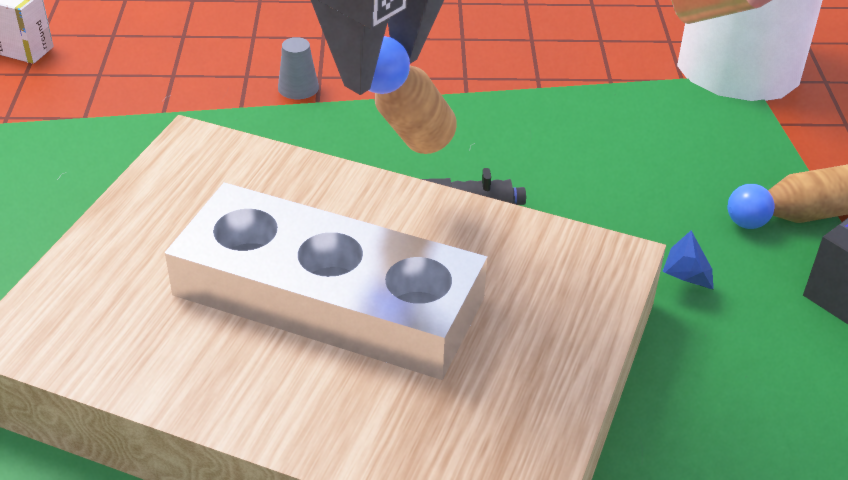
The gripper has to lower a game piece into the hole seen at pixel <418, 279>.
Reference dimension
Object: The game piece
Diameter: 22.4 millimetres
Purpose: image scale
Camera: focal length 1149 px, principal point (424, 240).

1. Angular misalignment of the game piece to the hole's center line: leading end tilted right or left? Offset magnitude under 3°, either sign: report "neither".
right
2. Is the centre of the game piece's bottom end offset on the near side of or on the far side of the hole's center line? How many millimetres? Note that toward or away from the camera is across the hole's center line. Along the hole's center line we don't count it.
far side, 70.3 mm
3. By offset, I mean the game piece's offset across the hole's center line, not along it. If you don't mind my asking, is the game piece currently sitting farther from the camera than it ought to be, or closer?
farther
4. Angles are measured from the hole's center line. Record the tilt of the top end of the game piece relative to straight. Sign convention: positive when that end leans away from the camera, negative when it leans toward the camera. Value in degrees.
-28°
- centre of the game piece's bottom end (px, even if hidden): (429, 128)
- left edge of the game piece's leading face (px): (404, 131)
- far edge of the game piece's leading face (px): (426, 104)
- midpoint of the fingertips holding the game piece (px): (381, 74)
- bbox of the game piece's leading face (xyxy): [404, 103, 455, 153]
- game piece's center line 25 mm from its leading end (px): (408, 100)
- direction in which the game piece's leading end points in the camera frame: [0.33, 0.33, 0.89]
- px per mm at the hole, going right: 2.8
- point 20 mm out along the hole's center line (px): (419, 238)
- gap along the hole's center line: 14.9 mm
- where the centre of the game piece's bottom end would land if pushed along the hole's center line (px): (429, 158)
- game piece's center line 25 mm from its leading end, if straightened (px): (431, 74)
